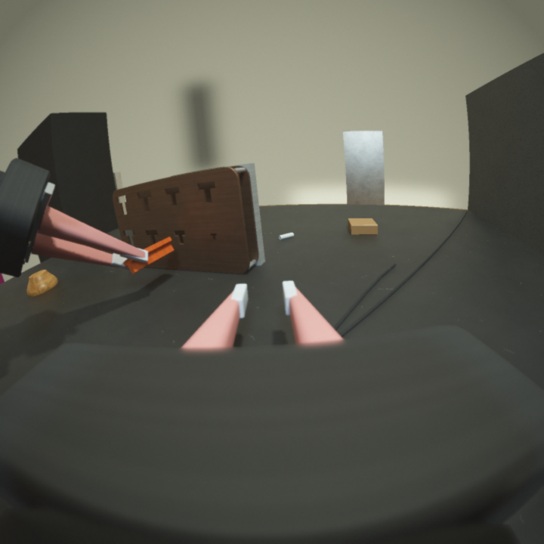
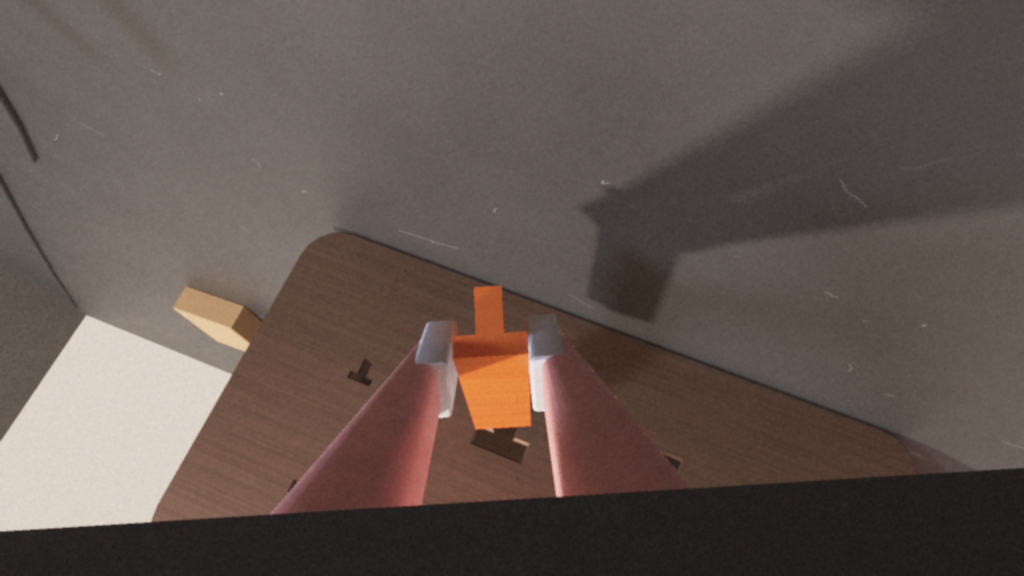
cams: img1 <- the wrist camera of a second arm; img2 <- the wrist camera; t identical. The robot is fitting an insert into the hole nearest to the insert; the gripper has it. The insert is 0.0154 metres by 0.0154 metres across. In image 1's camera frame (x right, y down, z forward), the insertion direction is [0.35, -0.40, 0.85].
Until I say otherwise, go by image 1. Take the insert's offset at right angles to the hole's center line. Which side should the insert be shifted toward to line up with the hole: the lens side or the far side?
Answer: the far side

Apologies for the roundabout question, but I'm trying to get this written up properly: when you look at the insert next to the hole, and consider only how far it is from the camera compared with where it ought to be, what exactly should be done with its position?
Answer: Move it farther from the camera

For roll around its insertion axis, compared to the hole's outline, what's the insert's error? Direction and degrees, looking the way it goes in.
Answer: Counterclockwise 25°

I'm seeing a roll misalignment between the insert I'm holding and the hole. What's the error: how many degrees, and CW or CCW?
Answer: 25° CCW

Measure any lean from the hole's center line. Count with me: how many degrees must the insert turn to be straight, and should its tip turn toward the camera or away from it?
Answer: 2 degrees, toward the camera.

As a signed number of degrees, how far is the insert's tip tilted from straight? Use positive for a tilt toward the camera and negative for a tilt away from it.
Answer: -2°

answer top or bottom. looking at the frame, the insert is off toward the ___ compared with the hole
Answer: bottom

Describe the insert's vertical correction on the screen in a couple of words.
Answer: Move it up

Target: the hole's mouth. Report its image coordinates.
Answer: [180, 237]

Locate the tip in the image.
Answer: [169, 245]

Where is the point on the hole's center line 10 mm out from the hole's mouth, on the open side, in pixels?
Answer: [175, 240]

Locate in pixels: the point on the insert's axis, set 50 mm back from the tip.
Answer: [138, 261]

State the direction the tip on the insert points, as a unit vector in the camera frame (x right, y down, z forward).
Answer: [0.32, -0.40, 0.86]

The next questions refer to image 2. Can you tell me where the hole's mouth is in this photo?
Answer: [506, 428]

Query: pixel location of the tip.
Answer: [501, 400]

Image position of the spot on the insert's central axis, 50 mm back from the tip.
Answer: [492, 342]

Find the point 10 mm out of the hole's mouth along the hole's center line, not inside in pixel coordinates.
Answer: [506, 420]

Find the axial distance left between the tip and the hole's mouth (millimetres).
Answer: 23 mm

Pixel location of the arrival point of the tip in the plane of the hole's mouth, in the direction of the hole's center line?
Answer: [502, 419]

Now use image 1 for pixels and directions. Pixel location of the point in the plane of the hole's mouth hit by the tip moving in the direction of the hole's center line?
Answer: [181, 239]

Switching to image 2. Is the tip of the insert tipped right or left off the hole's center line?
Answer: right
